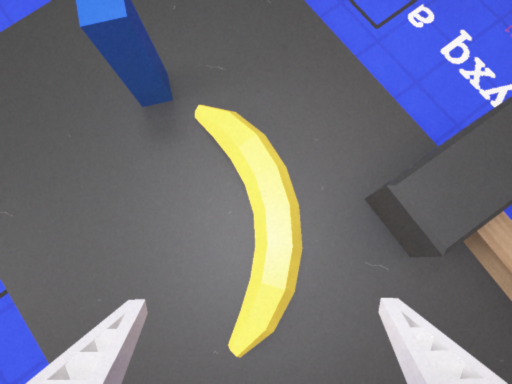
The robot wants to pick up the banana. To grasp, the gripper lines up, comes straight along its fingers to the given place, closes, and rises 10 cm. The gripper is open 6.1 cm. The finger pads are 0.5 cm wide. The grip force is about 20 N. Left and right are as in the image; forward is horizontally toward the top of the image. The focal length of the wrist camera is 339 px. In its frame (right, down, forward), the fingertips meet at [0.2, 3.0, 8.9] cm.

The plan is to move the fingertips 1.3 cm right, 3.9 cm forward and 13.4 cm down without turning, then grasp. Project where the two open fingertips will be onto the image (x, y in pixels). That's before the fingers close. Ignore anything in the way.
[235, 220] and [326, 219]

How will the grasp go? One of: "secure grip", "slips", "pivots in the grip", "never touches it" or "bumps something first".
secure grip

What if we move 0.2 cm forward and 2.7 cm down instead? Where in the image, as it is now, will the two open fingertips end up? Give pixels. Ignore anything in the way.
[172, 291] and [352, 290]

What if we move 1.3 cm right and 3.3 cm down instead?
[213, 294] and [385, 293]

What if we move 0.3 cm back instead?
[145, 316] and [380, 315]

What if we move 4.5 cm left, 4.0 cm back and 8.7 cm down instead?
[110, 367] and [233, 367]

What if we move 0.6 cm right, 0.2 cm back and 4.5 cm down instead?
[199, 296] and [356, 295]

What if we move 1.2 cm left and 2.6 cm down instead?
[136, 296] and [316, 295]

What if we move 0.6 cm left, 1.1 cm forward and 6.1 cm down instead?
[181, 262] and [318, 261]

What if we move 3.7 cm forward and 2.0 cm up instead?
[127, 146] and [397, 142]
